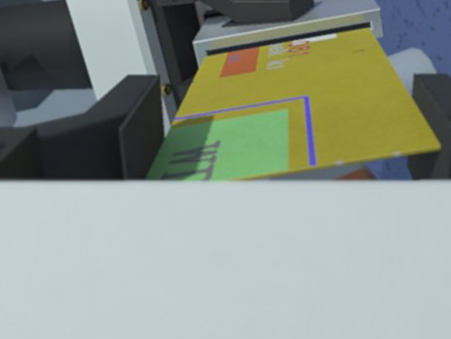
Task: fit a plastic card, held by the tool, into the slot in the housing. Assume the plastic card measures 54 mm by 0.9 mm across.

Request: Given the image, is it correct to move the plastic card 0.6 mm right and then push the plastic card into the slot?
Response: Yes. It's already straight, so go ahead.

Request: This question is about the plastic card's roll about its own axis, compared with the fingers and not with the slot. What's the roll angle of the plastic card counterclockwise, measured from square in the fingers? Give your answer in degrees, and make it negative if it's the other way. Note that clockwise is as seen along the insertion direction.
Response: +10

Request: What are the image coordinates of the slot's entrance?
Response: (288, 39)

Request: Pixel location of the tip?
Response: (286, 43)

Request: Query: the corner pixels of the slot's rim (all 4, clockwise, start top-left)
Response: (206, 50), (370, 21), (371, 28), (208, 57)

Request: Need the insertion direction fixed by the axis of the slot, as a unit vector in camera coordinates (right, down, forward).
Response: [0.01, -0.31, 0.95]

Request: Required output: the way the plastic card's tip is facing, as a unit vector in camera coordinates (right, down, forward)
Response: [0.01, -0.31, 0.95]

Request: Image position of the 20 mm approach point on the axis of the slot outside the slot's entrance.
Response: (288, 57)

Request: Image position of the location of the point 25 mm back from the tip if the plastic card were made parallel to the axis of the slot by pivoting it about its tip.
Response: (286, 67)

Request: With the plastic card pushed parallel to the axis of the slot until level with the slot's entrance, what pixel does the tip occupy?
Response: (286, 39)

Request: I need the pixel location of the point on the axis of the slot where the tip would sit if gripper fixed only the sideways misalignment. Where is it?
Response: (288, 44)
